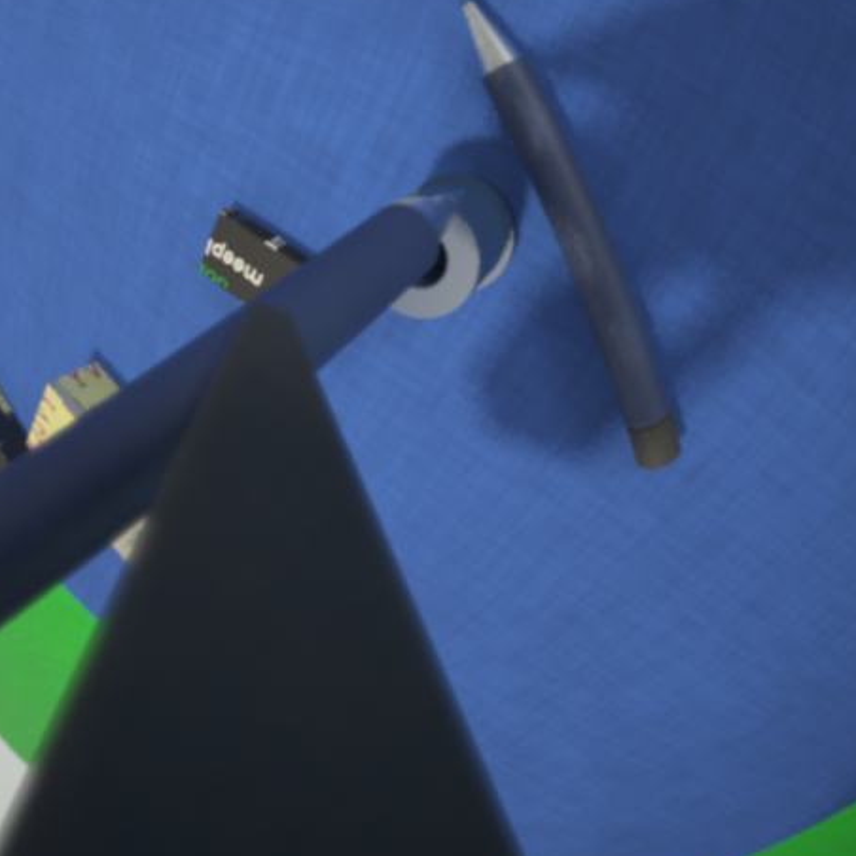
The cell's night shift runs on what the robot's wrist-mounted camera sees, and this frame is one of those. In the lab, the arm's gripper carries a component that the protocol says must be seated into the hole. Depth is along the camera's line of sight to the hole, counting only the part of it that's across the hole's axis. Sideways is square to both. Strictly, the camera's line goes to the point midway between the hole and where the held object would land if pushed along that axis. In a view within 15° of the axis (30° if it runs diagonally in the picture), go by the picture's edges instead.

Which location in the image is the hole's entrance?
(418, 258)
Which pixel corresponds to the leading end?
(462, 191)
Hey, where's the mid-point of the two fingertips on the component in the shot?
(237, 371)
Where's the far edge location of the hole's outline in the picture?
(393, 272)
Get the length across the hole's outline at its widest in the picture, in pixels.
63 px
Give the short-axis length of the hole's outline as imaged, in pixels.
57 px
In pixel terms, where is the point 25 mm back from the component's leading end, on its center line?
(402, 241)
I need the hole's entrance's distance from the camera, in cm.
13.8 cm
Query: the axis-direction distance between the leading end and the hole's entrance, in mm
6.2 mm
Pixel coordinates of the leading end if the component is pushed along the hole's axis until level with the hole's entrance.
(470, 188)
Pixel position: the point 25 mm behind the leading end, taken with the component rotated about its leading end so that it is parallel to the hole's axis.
(422, 210)
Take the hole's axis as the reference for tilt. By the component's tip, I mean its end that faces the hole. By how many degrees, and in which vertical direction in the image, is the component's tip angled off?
6° up
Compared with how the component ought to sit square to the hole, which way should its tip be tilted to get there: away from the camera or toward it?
Away from the camera
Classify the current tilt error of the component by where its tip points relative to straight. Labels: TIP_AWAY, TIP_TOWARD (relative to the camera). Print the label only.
TIP_TOWARD
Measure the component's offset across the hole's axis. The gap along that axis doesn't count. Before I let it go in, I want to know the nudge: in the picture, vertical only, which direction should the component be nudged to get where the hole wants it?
Down
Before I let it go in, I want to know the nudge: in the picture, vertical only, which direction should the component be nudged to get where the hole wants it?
Down
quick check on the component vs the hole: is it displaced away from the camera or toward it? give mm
toward the camera, 18.3 mm
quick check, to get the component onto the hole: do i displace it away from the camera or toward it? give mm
away from the camera, 18.3 mm
